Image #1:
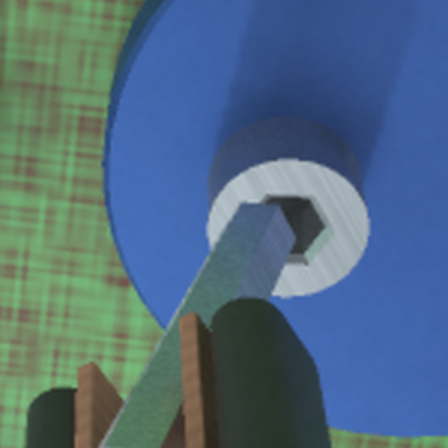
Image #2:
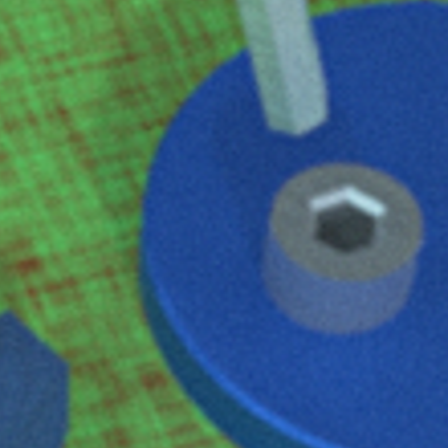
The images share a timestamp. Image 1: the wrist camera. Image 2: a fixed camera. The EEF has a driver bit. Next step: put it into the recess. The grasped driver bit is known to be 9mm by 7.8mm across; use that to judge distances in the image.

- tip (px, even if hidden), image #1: (259, 232)
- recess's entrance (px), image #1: (288, 229)
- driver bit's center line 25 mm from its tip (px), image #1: (220, 311)
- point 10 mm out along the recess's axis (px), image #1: (291, 272)
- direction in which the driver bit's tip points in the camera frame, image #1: [0.25, -0.23, 0.94]
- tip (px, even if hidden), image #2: (298, 113)
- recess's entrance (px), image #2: (346, 221)
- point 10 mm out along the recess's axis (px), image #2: (355, 175)
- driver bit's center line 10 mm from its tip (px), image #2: (285, 60)
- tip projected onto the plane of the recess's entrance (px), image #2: (286, 186)
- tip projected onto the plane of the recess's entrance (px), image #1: (255, 169)
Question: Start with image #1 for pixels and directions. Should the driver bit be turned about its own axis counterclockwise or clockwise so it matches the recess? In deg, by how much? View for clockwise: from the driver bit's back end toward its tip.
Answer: 2° clockwise
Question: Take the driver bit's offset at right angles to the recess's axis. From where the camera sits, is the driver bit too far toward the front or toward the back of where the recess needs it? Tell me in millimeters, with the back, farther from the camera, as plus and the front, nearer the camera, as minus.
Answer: -10 mm
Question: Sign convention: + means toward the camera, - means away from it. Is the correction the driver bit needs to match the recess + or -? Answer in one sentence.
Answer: The correction is -.
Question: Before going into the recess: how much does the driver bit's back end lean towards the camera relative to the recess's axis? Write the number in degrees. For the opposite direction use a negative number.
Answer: 13
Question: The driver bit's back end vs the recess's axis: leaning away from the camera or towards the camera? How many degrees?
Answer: 13° towards
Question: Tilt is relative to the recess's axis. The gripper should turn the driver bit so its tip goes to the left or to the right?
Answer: So the tip goes to the left.
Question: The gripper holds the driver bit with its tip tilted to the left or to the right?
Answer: The tip is tilted to the right.
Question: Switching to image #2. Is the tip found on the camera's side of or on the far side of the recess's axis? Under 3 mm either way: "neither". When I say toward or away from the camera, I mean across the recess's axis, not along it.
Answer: far side
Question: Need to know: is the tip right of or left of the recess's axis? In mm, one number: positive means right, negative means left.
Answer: -9
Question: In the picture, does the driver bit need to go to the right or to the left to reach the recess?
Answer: It needs to go to the right.
